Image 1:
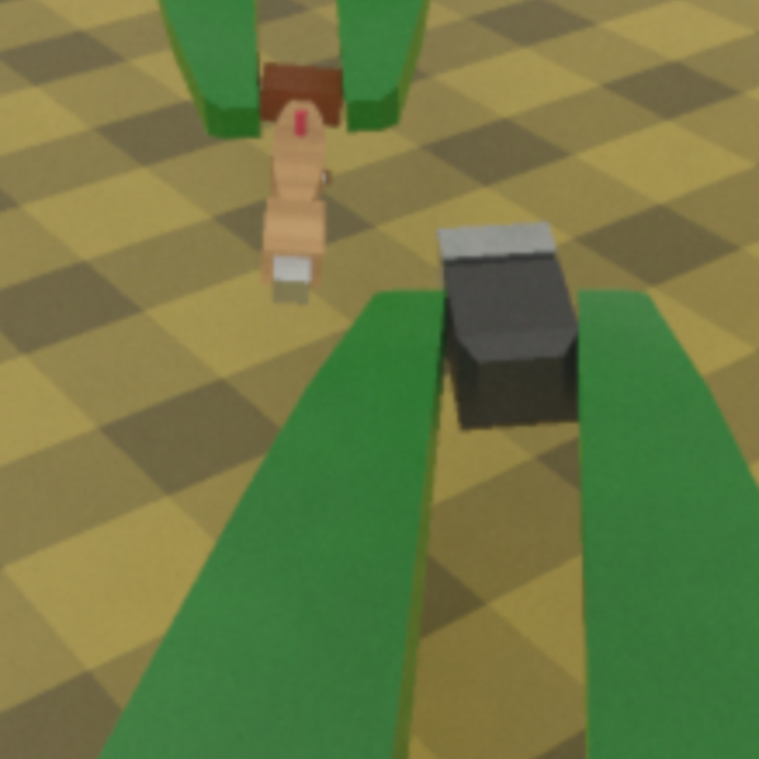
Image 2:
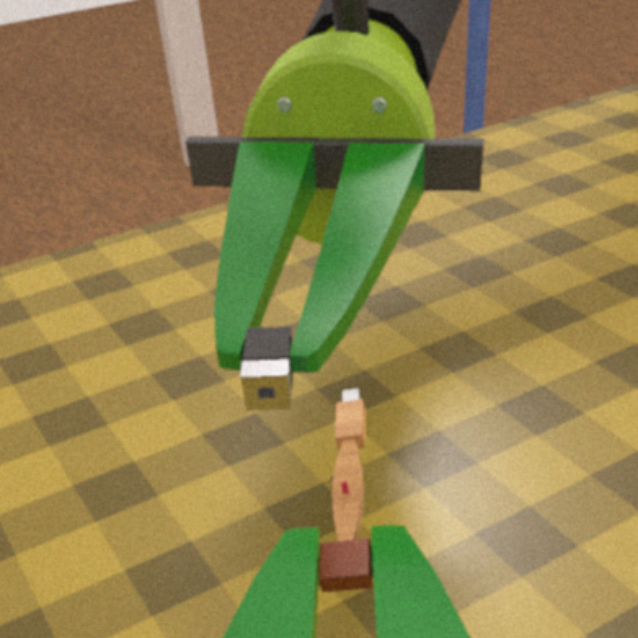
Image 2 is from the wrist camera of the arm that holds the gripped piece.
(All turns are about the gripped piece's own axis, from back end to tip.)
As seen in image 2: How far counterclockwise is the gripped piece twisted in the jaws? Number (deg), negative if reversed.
8
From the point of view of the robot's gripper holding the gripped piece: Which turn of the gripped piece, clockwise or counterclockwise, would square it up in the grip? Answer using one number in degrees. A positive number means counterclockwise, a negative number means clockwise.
-8
